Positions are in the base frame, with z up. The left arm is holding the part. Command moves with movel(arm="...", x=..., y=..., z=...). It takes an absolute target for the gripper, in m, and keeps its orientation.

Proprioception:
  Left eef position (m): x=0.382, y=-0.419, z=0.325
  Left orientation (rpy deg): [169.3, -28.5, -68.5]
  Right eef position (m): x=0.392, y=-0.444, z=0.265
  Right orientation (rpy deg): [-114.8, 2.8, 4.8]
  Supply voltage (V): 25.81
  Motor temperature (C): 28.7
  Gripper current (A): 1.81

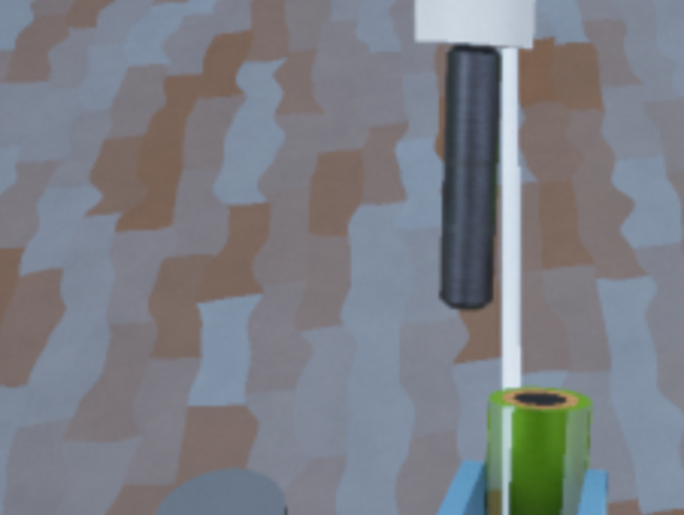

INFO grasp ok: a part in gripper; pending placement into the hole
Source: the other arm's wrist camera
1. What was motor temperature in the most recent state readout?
28.7 C

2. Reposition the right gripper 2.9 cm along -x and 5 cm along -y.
movel(arm="right", x=0.363, y=-0.494, z=0.265)
